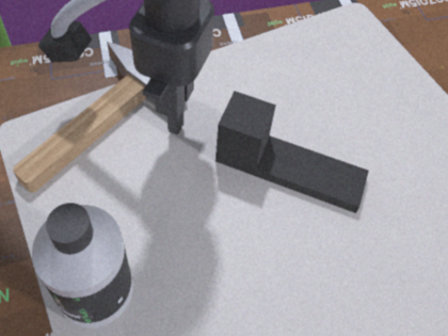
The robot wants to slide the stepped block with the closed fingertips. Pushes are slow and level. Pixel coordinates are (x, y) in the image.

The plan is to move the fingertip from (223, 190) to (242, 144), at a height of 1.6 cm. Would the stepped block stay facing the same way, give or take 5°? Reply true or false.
false
